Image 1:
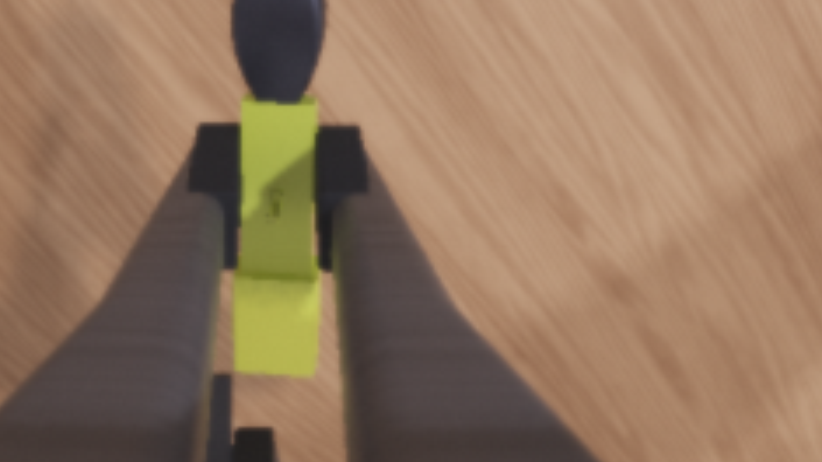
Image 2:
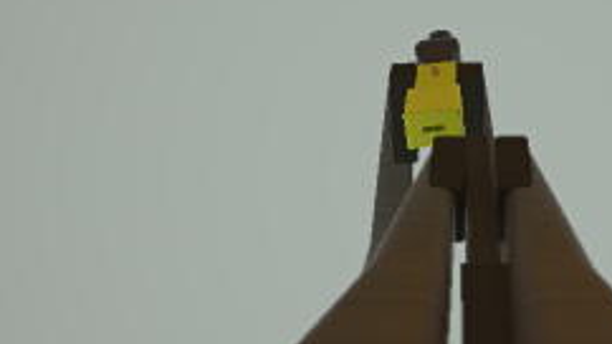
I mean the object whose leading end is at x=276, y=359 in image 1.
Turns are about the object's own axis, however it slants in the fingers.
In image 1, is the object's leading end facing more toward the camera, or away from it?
Away
